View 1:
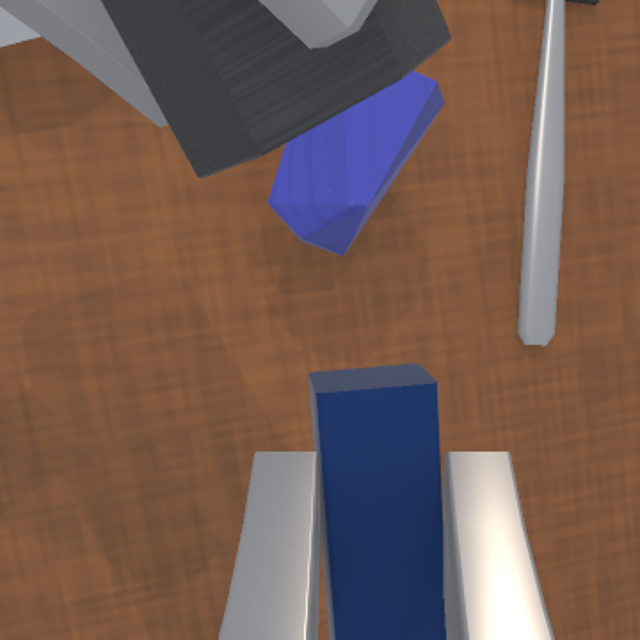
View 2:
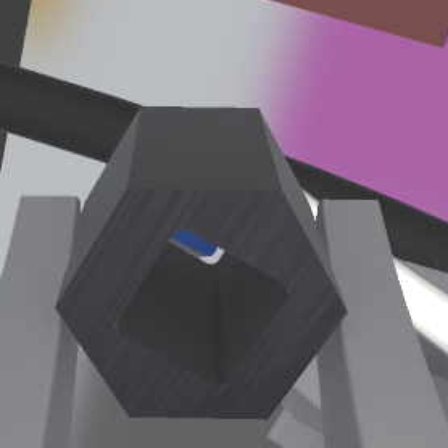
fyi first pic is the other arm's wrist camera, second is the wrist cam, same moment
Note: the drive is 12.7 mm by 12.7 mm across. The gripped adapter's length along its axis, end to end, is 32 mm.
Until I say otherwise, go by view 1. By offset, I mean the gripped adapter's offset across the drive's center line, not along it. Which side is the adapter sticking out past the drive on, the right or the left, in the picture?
left
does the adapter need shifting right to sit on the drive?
yes
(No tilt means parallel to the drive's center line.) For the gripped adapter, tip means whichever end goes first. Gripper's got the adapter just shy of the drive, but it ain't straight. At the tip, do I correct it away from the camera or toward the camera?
Toward
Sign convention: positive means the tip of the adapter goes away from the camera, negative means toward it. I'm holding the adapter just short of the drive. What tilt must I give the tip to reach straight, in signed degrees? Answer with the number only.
-8
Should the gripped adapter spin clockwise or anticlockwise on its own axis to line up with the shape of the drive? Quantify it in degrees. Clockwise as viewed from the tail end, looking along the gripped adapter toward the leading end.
3 deg anticlockwise
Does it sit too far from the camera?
Yes.
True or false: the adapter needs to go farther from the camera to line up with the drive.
False
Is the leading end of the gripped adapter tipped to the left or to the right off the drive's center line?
right
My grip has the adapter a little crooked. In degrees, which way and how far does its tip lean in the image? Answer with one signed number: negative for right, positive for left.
-23°
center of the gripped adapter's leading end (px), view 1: (324, 111)
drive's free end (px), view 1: (370, 377)
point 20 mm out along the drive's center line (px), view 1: (358, 182)
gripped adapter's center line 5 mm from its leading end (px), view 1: (300, 62)
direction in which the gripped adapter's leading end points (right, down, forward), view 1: [0.45, 0.79, 0.41]
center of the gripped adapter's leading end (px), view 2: (197, 202)
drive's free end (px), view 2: (194, 204)
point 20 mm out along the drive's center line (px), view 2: (212, 194)
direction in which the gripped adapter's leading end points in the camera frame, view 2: [0.01, -0.42, 0.91]
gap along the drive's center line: 27.0 mm
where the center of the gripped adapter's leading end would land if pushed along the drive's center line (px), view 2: (174, 214)
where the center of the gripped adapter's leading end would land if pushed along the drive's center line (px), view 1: (342, 376)
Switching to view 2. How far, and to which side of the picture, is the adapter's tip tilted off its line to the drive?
6° to the right
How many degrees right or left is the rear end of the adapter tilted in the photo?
6° left.
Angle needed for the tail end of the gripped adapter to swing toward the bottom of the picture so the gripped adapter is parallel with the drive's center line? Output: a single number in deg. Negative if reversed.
-23
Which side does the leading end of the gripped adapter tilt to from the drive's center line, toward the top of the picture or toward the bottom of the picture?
up
